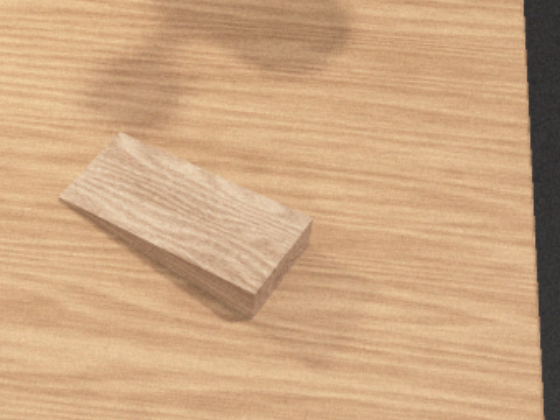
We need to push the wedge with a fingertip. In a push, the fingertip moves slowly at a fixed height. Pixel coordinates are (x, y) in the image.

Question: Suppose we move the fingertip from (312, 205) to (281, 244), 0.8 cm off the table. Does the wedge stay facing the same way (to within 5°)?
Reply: No.
